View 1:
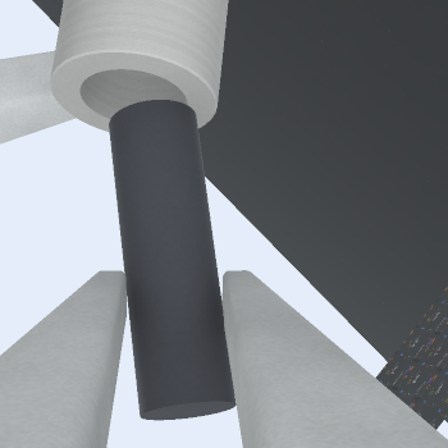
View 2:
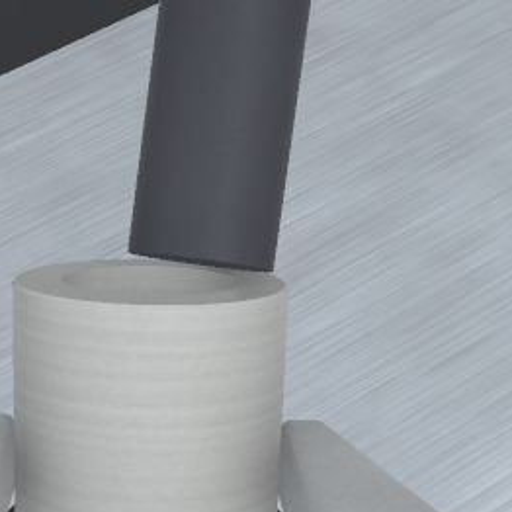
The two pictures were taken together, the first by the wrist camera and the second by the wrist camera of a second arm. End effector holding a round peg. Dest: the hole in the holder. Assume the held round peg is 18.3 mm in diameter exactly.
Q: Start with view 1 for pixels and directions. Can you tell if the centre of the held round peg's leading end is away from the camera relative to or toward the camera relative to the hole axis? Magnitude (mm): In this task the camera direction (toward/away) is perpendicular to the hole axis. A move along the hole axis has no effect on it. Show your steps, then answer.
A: View 1: tip at (152, 122), hole at (133, 99)
View 2: tip at (200, 262), hole at (150, 280)
Let g be the gap along the axis, d the offset away from view 1's camera, and s the offset to the right in view 1
s ≈ 4.4 mm
In view 1 it looks 4.0 mm out along the axis: 0.87 g + 0.49 d - 0.01 s = 4.0
In view 2 it looks 6.1 mm across the axis (right is positive): 0.85 d + 0.53 s = 6.1
Solving: g = 2.2 mm, d = 4.4 mm
Final answer: away, 4.4 mm
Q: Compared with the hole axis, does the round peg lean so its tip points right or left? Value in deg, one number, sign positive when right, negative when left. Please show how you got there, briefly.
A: Tip at (152, 122)
50 mm back along its center line: (181, 356)
If it were straight, that would be at (123, 355)
The difference has a component of 57.9 px right
At about 5.22 px/mm, that's 57.9 / 5.22 = 11.1 mm
Its tail end leans asin(11.1 / 50) = 13° that way, so its tip points left
Final answer: -13
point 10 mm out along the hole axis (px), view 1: (127, 143)
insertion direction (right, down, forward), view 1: [0.10, -0.95, 0.28]
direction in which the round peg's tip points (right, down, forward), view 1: [-0.12, -0.96, 0.27]
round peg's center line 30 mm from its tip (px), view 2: (233, 14)
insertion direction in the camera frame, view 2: [-0.03, 0.95, 0.30]
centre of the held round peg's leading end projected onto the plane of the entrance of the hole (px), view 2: (199, 279)
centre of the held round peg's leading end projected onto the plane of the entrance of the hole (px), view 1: (153, 112)
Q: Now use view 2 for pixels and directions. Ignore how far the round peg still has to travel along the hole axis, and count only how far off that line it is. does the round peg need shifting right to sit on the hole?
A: no
